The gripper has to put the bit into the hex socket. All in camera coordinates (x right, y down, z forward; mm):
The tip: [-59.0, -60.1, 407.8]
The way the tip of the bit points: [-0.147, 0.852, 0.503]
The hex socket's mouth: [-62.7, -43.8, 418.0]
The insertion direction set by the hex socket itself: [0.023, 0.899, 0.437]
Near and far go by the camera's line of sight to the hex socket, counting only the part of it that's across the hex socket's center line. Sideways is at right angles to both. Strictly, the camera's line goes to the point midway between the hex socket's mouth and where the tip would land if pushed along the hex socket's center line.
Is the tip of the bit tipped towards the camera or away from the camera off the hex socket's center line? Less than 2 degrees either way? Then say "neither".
Away

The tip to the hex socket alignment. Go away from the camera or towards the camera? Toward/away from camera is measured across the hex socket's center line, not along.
Away

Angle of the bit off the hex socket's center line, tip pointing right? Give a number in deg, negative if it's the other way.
-9

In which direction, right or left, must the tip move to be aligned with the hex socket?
Left
